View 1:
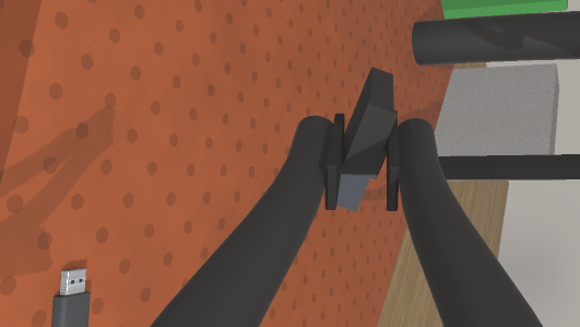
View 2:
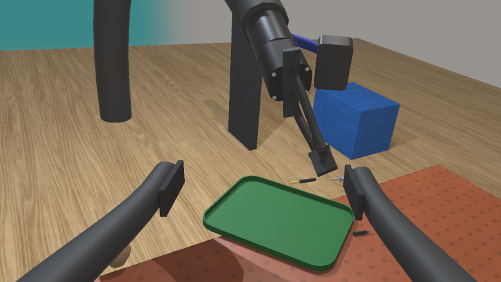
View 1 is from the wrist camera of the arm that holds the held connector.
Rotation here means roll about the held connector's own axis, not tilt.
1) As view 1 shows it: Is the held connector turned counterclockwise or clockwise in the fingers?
clockwise

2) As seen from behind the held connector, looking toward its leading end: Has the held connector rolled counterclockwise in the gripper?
no

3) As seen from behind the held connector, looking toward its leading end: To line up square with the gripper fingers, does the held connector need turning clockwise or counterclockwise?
counterclockwise

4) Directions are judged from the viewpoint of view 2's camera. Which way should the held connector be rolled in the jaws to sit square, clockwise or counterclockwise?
clockwise
